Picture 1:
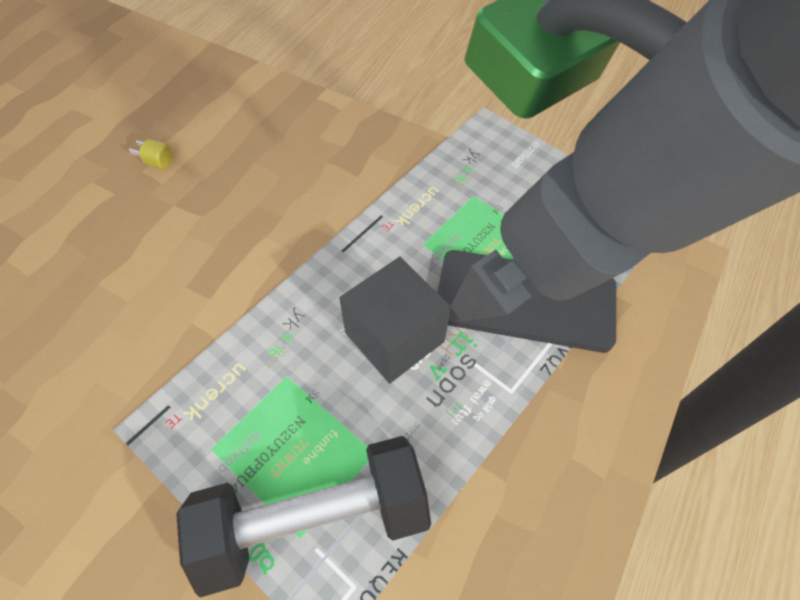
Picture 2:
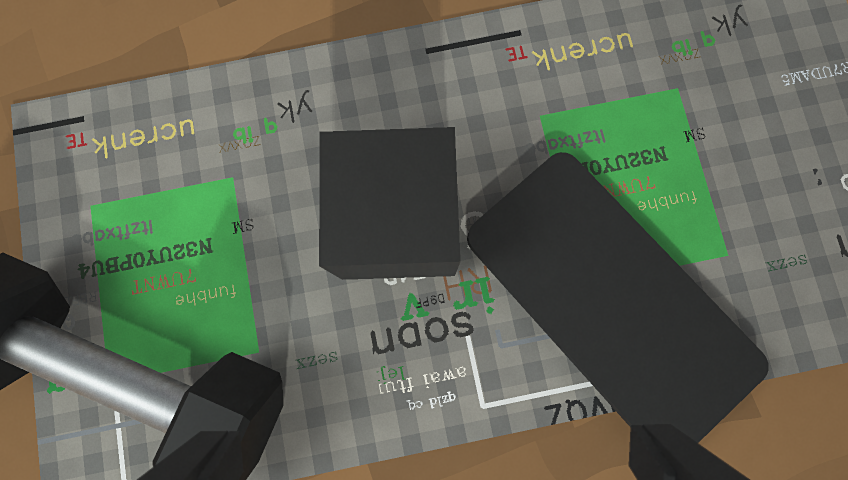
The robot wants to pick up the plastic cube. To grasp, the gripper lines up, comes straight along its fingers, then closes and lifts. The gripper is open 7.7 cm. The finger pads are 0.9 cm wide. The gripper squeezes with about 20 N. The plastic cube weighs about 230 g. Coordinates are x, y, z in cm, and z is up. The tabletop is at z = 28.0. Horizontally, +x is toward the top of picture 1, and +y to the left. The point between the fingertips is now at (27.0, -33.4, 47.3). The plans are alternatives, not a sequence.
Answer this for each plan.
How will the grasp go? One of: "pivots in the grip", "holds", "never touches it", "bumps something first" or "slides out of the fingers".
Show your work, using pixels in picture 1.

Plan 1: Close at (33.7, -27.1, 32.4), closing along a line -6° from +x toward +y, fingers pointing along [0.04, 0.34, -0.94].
Open fingertips: (396, 341) and (406, 263)
Their height above the table: 4.4 cm
Way in: a finger hits the plastic cube at (411, 333).
Answer: bumps something first

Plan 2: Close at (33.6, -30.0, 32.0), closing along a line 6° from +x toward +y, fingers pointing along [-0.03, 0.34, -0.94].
Open fingertips: (430, 266) and (442, 345)
Their height above the table: 4.0 cm
Way in: clear.
The fingers overlap it by 2.5 cm from their tips.
They meet a corner or a slope.
That's too steep for friction to hold.
Answer: slides out of the fingers

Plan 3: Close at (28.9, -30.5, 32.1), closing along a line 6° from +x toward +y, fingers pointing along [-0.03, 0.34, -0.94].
Open fingertips: (436, 312) and (449, 399)
Their height above the table: 4.1 cm
Way in: a finger hits the plastic cube at (442, 299).
Answer: bumps something first
